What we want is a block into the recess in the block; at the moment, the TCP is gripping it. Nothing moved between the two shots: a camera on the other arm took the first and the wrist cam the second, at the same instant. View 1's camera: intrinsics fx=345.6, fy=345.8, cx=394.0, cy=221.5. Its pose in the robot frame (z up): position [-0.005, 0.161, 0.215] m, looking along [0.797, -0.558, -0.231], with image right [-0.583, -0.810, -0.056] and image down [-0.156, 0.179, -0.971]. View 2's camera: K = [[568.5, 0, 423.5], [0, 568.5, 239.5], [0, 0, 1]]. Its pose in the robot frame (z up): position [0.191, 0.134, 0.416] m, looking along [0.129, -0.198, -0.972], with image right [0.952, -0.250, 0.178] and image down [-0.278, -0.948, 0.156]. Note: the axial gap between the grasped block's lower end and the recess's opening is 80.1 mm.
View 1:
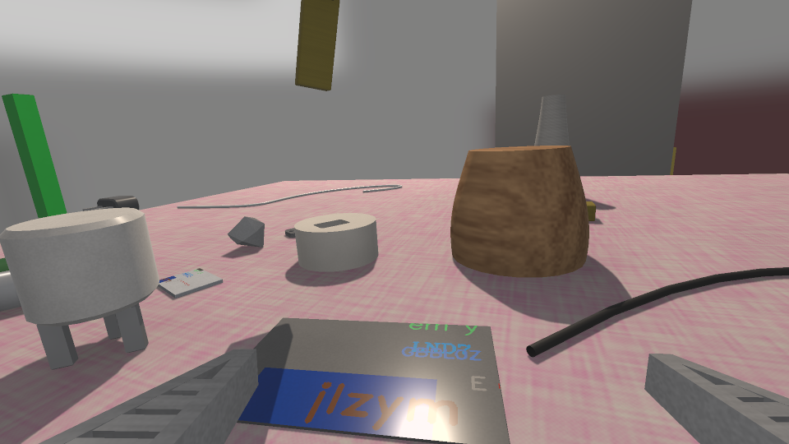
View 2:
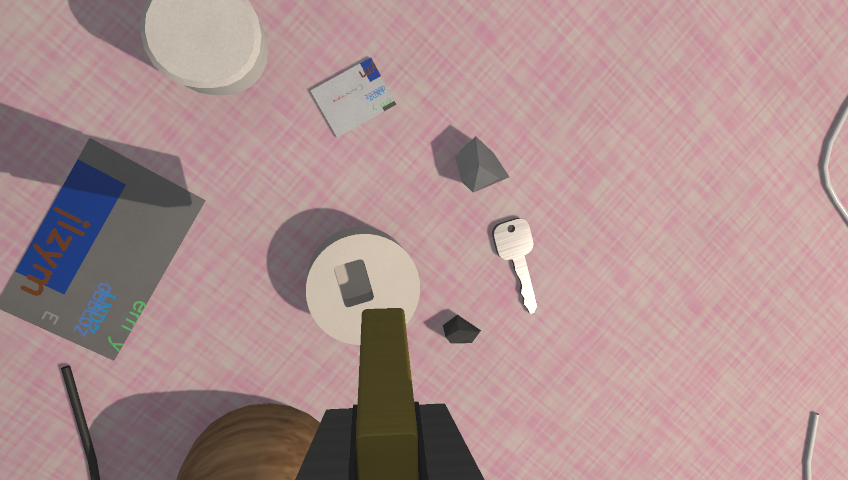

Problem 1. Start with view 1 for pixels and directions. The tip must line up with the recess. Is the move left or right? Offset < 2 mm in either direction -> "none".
right

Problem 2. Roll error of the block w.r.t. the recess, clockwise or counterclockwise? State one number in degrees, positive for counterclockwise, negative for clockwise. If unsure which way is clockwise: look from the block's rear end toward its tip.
-13

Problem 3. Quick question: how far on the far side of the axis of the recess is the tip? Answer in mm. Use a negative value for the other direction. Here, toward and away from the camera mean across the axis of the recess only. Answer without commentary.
4.1

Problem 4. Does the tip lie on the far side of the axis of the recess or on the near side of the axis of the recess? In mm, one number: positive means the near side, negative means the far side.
-4.1

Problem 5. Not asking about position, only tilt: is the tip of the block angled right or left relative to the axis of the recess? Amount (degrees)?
left, 11°

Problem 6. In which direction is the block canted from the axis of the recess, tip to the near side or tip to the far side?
far side

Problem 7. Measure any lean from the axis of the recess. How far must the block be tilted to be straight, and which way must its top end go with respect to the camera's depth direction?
4 degrees, top end away from the camera
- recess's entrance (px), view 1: [331, 223]
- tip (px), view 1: [312, 87]
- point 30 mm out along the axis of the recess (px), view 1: [326, 175]
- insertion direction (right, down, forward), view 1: [0.06, 0.97, 0.23]
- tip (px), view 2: [383, 335]
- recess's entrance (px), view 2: [354, 283]
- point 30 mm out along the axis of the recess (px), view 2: [358, 300]
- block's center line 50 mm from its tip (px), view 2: [387, 443]
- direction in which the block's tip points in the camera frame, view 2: [-0.08, -0.34, 0.94]
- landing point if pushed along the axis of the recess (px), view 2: [364, 278]
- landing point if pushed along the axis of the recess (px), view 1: [326, 222]

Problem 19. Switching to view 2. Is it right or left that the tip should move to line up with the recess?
left

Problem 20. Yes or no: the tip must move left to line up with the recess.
yes
